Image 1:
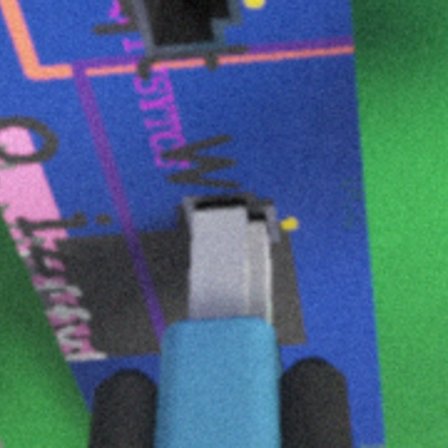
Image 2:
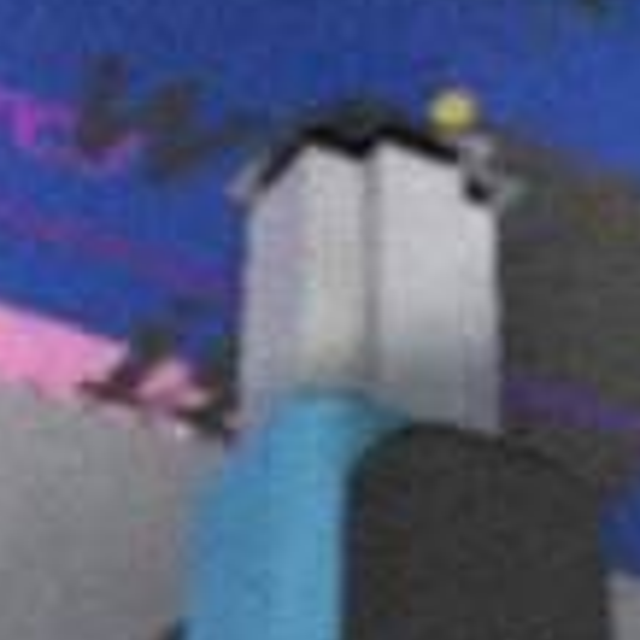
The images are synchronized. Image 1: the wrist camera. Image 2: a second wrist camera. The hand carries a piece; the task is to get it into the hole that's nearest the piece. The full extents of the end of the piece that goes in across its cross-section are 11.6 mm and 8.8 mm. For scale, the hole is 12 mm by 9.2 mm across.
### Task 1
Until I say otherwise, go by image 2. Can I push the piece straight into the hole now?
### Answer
Yes. It's lined up and straight, so guide it straight in.
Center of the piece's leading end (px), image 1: [225, 235]
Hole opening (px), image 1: [225, 227]
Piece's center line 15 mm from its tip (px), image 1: [223, 349]
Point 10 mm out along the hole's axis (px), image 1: [224, 299]
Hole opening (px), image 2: [374, 187]
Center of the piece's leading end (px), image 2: [371, 207]
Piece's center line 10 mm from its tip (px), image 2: [369, 380]
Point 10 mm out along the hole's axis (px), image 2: [371, 358]
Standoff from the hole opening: 1 mm
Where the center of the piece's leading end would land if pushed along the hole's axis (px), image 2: [372, 187]
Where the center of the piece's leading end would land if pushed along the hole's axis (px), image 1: [225, 226]

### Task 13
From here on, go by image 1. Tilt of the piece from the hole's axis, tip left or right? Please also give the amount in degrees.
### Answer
0°
